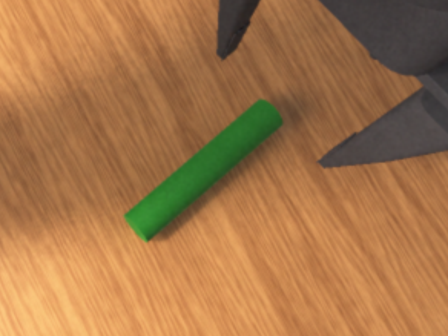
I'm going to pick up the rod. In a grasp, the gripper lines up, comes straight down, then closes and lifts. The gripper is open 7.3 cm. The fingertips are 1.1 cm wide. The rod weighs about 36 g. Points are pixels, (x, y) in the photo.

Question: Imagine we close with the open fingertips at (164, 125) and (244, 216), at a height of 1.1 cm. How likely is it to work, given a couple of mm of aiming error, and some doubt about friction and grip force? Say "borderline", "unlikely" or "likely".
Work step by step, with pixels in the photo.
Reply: Way in: clear.
The fingers overlap it by 1.1 cm from their tips.
Width at the pads: 2.1 cm
Once gripped, the pads press on it about 5° from head-on.
Weight: about 36 g
Center of mass: (203, 169), 0.0 cm horizontally from the middle of where it's gripped
The pads can hold that.
Answer: likely
